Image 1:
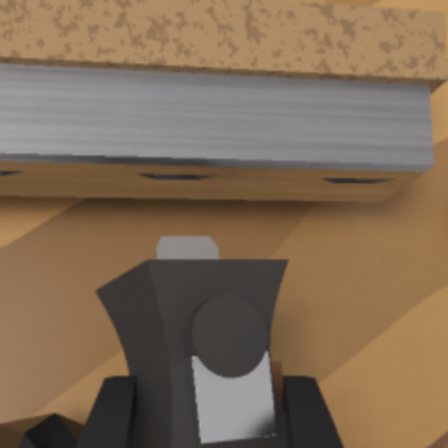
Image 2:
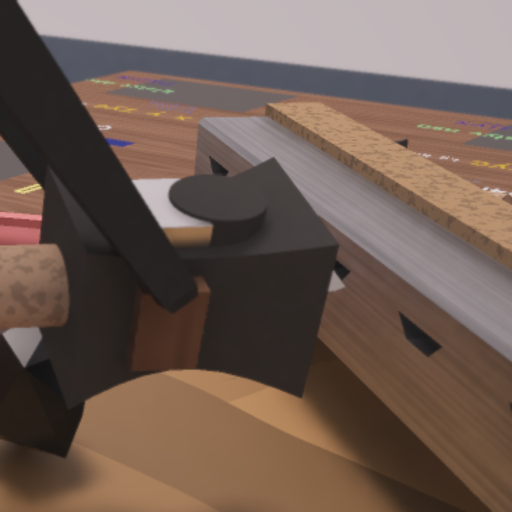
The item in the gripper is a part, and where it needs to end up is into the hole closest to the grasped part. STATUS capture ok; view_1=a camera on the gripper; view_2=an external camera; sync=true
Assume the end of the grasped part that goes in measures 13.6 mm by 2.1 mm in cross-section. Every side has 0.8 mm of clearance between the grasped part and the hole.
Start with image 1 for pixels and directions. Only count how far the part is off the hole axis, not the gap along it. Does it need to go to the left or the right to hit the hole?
left

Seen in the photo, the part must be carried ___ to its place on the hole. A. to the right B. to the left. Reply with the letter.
B

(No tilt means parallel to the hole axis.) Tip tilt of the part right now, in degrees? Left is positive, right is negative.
+3°

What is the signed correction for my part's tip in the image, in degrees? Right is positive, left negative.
3°

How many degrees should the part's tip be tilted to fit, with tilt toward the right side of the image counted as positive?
3°

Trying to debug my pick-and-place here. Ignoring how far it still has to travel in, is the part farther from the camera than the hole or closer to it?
Closer

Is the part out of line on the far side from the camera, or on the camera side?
On the camera side, 11.3 mm.
